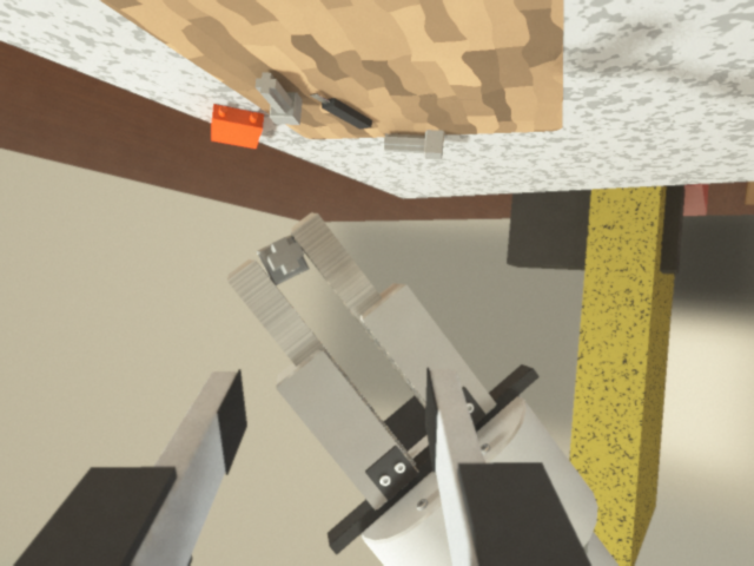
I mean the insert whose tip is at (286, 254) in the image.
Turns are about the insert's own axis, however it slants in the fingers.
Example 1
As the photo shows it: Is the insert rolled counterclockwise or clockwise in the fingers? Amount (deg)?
11 degrees clockwise
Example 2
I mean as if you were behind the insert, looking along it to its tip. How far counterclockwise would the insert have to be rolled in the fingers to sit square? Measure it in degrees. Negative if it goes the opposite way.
-11
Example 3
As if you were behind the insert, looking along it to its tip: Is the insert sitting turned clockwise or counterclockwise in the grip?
counterclockwise
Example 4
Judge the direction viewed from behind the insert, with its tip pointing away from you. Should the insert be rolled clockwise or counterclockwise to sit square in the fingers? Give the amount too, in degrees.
11 degrees clockwise
